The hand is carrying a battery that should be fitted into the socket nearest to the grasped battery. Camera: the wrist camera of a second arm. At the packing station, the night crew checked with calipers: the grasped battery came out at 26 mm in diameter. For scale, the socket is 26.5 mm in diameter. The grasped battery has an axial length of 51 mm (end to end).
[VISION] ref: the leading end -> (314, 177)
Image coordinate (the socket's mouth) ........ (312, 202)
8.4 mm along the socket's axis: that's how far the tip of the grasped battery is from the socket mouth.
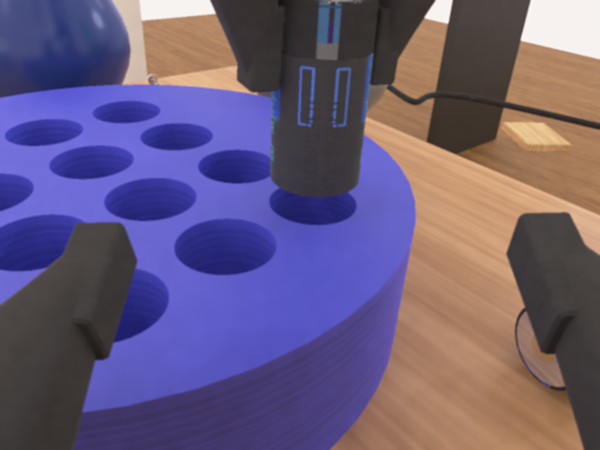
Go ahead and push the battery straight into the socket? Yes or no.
Yes. It's lined up and straight, so push it straight in.

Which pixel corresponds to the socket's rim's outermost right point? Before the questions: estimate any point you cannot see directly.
(356, 205)

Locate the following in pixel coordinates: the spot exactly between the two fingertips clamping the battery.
(318, 82)

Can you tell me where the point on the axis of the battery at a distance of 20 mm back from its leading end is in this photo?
(318, 110)

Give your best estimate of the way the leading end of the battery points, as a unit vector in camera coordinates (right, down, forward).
[-0.04, 0.86, 0.52]

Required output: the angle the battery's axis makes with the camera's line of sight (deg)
64.1

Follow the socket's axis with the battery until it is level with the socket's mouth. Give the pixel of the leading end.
(312, 202)

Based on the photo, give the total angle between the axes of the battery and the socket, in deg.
0.5
